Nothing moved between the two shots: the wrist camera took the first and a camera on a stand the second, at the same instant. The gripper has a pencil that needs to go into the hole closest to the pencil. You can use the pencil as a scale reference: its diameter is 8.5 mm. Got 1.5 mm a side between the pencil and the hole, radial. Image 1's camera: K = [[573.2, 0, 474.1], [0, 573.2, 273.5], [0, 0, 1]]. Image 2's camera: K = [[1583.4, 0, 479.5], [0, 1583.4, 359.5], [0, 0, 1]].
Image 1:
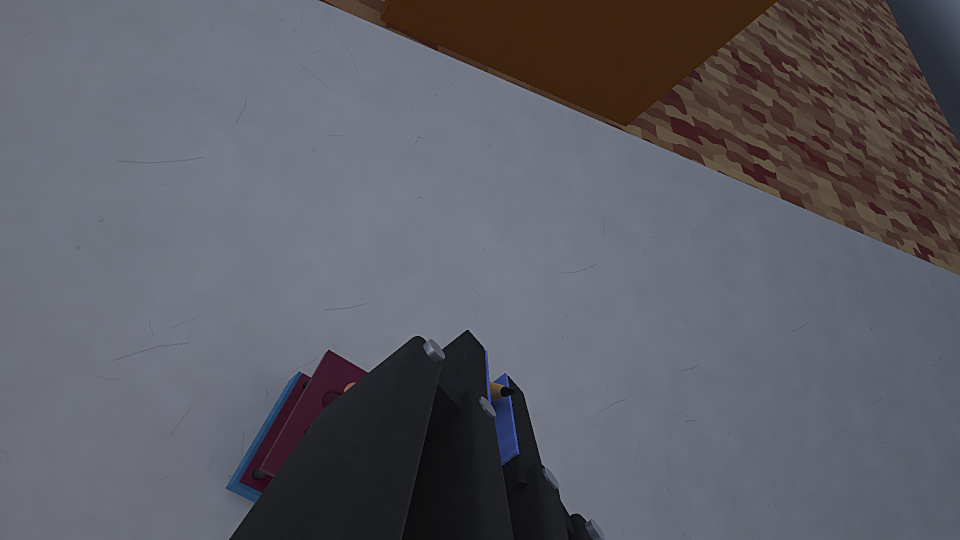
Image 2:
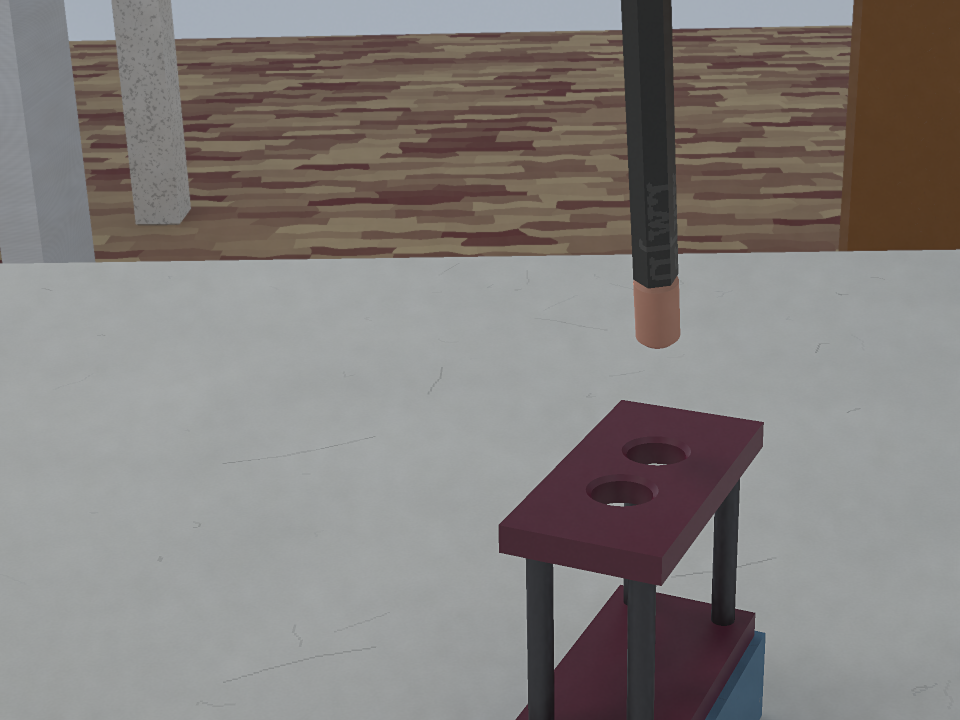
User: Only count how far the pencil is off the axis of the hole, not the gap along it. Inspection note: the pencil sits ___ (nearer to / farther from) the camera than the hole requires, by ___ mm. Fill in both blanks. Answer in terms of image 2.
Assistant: Nearer to, 0.8 mm

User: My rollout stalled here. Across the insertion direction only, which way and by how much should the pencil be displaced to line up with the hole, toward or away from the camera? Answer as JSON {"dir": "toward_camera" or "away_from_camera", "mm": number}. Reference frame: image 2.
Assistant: {"dir": "away_from_camera", "mm": 0.8}

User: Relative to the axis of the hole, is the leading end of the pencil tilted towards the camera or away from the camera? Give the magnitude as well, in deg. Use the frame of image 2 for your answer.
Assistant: 13.9 degrees away

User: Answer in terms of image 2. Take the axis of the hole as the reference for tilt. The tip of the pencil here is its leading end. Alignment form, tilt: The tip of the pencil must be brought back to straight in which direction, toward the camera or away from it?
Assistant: The tip must be brought back 13.9° toward the camera.

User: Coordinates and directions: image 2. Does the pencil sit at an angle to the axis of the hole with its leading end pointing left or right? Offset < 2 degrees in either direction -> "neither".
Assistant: Right

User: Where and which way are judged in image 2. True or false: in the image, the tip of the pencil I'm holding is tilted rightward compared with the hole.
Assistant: True
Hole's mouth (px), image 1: (335, 402)
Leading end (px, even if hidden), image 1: (352, 392)
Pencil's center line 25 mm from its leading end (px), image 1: (369, 392)
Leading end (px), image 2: (658, 339)
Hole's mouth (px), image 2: (656, 450)
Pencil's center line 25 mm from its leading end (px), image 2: (654, 225)
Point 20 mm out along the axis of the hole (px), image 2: (657, 355)
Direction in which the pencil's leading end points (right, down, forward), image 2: [0.09, 0.81, 0.57]
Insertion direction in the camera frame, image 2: [0.03, 0.93, 0.37]
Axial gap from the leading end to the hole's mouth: 23.6 mm
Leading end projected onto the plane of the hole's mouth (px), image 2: (656, 452)
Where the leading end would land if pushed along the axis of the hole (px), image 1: (335, 404)
